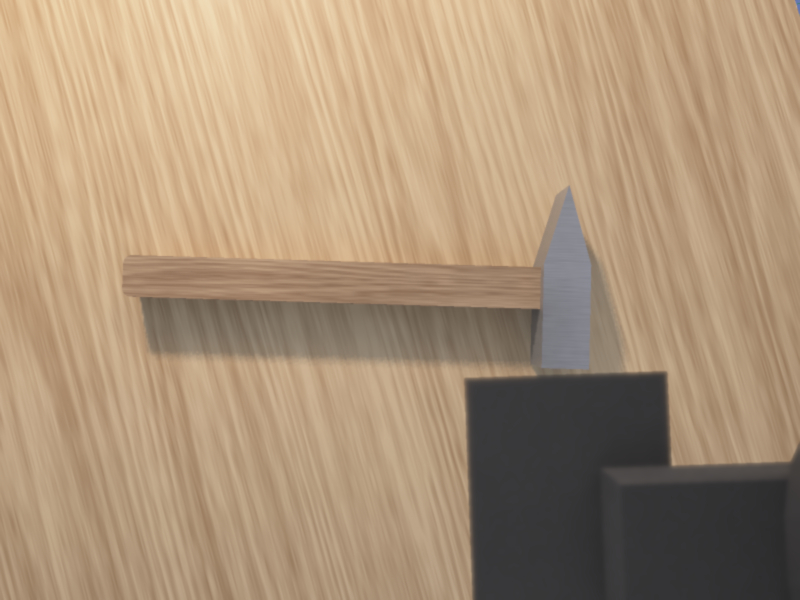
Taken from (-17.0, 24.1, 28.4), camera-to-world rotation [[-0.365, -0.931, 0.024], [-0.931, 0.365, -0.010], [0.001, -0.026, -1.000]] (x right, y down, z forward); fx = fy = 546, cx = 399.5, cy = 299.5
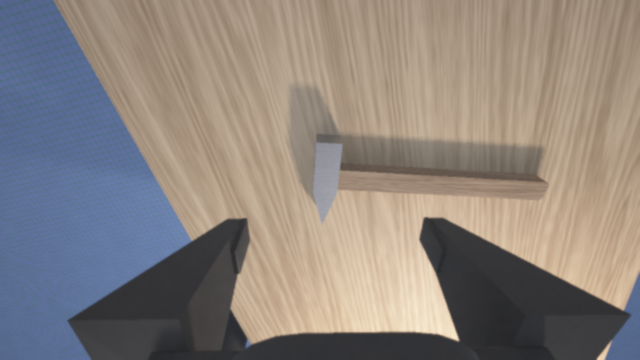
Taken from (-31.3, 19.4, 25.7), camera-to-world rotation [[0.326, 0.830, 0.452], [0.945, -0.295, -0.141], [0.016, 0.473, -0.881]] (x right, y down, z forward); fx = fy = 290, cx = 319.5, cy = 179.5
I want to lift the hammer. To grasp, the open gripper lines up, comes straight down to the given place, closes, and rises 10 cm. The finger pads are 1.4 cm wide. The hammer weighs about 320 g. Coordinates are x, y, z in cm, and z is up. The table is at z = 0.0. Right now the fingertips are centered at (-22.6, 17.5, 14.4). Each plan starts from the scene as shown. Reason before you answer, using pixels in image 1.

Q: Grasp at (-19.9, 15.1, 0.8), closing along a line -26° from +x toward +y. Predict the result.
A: Open fingertips: (580, 385) and (592, 219)
Their height above the table: 0.8 cm
Way in: clear.
The fingers overlap it by 1.4 cm from their tips.
They meet a corner or a slope.
That's too steep for friction to hold.
Answer: It slips out as the fingers close.

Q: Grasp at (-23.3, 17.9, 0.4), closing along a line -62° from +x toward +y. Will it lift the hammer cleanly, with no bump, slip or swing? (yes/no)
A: Open fingertips: (504, 448) and (609, 322)
Their height above the table: 0.4 cm
Way in: clear.
The fingers overlap it by 1.8 cm from their tips.
They meet a corner or a slope.
That's too steep for friction to hold.
Answer: no
